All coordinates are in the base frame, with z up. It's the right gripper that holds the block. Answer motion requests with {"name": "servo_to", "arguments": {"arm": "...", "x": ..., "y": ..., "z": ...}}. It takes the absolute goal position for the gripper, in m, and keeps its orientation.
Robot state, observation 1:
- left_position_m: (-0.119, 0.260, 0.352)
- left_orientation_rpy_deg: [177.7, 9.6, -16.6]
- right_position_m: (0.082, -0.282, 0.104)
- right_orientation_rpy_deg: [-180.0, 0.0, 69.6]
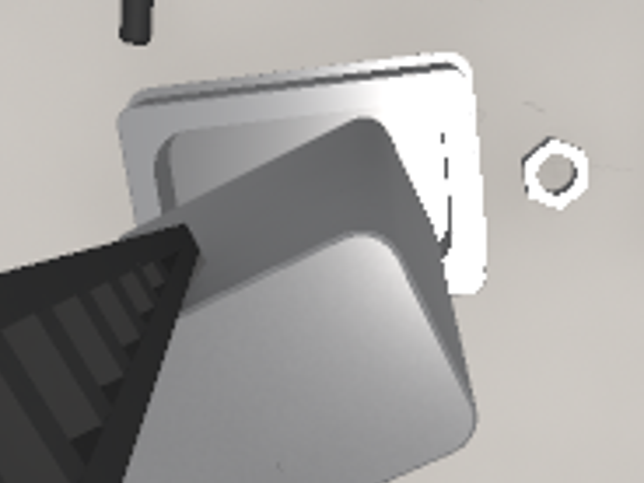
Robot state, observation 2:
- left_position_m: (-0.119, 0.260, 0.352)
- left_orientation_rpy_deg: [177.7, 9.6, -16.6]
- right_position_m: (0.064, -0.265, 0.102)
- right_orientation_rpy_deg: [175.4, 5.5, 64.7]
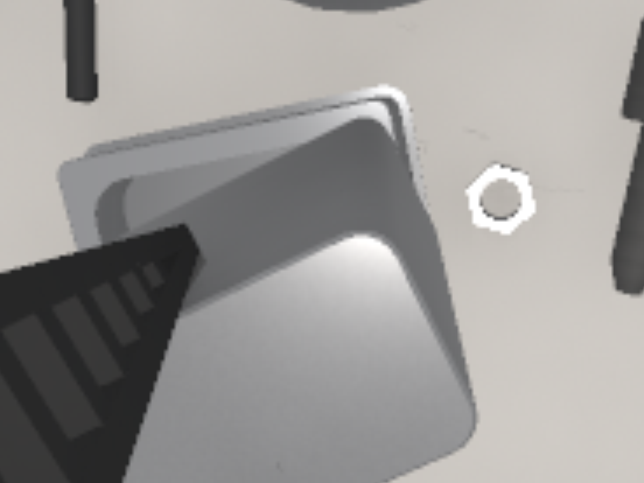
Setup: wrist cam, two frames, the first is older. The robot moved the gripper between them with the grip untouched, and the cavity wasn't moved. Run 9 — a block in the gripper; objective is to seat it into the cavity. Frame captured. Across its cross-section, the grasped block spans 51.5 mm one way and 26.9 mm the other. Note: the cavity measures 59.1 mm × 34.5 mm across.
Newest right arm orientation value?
[175.4, 5.5, 64.7]
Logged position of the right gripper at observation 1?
(0.082, -0.282, 0.104)
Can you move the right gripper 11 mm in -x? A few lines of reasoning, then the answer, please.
Now at (0.064, -0.265, 0.102)
Move by (-0.011, 0.000, 0.000)
x: 0.064 - 0.011 = 0.053
y: -0.265 + 0.000 = -0.265
z: 0.102 + 0.000 = 0.102
Answer: {"name": "servo_to", "arguments": {"arm": "right", "x": 0.053, "y": -0.265, "z": 0.102}}
